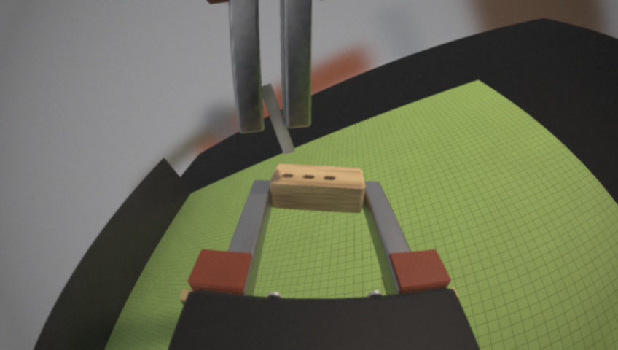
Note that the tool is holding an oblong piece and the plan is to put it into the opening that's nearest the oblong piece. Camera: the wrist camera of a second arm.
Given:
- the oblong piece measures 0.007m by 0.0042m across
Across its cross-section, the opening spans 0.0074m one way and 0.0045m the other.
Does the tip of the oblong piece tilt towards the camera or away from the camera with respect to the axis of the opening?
towards
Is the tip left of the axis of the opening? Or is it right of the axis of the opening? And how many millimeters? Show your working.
Tip at (289, 152), opening at (287, 175)
Gap along the axis ≈ 16.5 mm
Pushed straight in, it lands at (290, 177)
Its miss has a component of 2.7 px right
Scale that way ≈ 1.65 px/mm
Offset = 2.7 / 1.65 = 1.6 mm
Answer: right, 1.6 mm
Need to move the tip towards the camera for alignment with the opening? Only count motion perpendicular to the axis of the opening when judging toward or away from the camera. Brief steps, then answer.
Tip at (289, 152), opening at (287, 175)
Gap along the axis ≈ 16.5 mm
Pushed straight in, it lands at (290, 177)
Its miss has a component of 2.0 px towards the camera
Scale that way ≈ 0.82 px/mm
Offset = 2.0 / 0.82 = 2.4 mm
Answer: no
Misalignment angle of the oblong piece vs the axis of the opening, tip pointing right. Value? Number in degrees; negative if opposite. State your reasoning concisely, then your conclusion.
Tip at (289, 152)
30 mm back along its center line: (271, 102)
If it were straight, that would be at (288, 100)
The difference has a component of 17.2 px left
At about 1.89 px/mm, that's 17.2 / 1.89 = 9.1 mm
Its back end leans asin(9.1 / 30) = 18° that way, so its tip points right
Answer: +18
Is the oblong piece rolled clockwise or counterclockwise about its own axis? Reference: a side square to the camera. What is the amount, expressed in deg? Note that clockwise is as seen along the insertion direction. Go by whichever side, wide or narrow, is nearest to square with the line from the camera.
Hard to tell from this view: somewhere between 55° clockwise and 17° clockwise. A closer look or another angle would help.
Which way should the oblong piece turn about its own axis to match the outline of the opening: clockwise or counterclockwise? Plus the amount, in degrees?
Hard to tell from this view: probably between 14° clockwise and 24° counterclockwise. I'd look again from closer, or from another side.
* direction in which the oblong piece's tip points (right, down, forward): [0.30, 0.85, 0.43]
